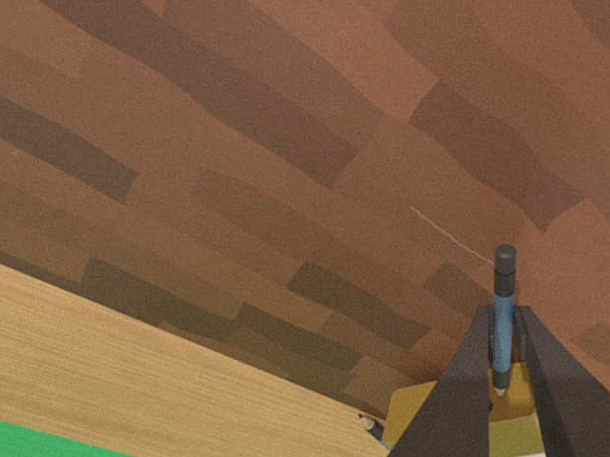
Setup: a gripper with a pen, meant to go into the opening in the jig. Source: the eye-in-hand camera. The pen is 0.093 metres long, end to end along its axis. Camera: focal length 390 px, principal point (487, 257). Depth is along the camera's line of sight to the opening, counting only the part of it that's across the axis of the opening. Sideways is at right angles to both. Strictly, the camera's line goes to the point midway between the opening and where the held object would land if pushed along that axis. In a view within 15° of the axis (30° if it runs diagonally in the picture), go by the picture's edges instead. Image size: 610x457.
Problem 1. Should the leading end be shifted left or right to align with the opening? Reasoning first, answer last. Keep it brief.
Leading end at (500, 397), opening at (484, 406)
Gap along the axis ≈ 1.8 mm
Pushed straight in, it lands at (501, 399)
Its miss has a component of 17.6 px right
Scale that way ≈ 2.02 px/mm
Offset = 17.6 / 2.02 = 8.7 mm
Final answer: left
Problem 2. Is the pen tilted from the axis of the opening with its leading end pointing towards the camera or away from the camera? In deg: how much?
10° away
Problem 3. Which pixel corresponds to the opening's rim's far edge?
(481, 400)
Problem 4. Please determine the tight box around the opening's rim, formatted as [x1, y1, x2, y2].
[476, 398, 493, 414]
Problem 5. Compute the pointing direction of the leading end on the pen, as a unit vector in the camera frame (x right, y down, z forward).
[0.00, 0.79, 0.62]
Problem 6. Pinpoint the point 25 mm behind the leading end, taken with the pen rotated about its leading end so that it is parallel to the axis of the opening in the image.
(483, 368)
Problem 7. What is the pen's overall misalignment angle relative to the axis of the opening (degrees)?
20
